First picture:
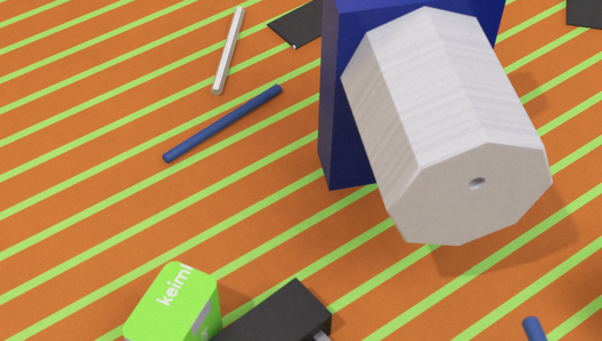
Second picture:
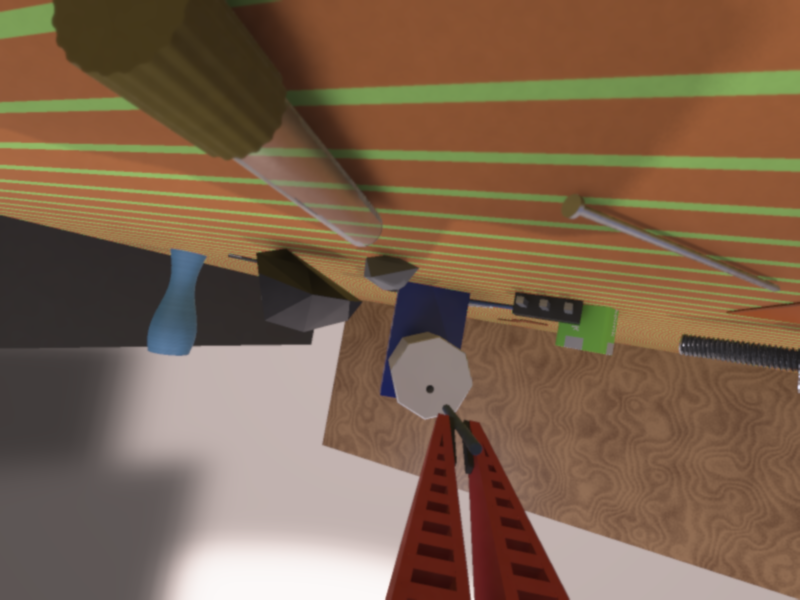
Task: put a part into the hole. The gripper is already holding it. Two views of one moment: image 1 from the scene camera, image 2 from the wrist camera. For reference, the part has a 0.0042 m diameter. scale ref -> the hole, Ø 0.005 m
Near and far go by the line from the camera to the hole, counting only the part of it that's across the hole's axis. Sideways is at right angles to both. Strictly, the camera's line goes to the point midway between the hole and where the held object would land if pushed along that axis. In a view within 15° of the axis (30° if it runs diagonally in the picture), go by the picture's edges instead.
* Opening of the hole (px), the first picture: (476, 183)
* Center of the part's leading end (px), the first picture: (528, 319)
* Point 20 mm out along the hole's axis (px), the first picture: (503, 242)
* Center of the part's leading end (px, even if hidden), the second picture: (446, 408)
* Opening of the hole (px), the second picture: (430, 389)
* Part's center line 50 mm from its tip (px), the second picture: (470, 441)
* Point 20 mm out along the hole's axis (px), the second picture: (435, 396)
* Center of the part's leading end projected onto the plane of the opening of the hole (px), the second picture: (433, 390)
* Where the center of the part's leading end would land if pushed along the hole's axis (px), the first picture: (469, 183)
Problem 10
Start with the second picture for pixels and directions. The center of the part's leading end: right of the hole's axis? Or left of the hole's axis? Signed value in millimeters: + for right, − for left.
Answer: 2.1
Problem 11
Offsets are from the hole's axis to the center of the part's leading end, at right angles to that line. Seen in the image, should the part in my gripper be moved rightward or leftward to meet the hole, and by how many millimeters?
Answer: Leftward, 2.1 mm
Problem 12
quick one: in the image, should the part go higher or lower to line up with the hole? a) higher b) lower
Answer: a
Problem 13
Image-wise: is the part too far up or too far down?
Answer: Too far down
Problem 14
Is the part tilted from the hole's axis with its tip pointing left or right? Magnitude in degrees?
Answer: 0°
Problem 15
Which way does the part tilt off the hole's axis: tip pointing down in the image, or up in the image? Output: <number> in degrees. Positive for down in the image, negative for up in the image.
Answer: 1
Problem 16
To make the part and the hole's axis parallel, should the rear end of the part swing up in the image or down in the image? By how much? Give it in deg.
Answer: Down, 1°
